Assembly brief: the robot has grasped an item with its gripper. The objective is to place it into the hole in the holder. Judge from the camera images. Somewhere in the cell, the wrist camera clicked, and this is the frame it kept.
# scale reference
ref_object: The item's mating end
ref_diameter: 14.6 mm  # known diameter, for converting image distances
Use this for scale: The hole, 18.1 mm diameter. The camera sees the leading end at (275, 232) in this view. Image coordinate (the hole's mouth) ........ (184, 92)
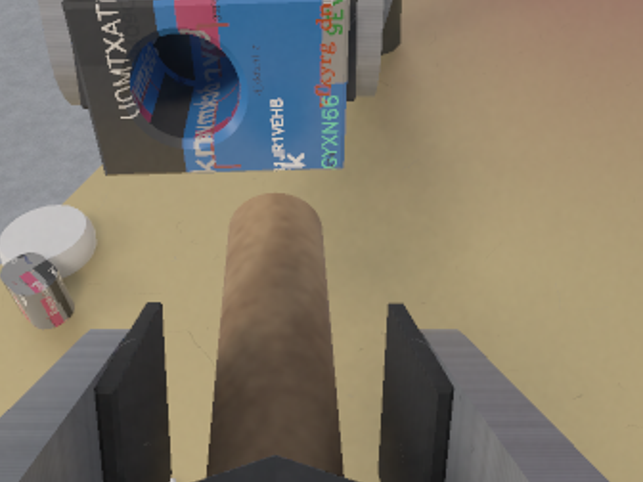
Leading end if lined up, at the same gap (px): (170, 154)
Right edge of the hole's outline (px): (239, 100)
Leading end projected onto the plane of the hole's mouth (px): (275, 166)
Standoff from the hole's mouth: 19.7 mm
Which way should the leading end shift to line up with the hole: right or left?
Left
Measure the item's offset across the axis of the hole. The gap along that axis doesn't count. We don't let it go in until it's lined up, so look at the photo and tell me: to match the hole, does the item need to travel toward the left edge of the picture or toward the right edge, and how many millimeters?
Toward the left edge, 16.6 mm
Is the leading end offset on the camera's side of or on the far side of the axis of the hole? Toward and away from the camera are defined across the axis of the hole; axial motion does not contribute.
Far side
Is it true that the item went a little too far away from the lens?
Yes
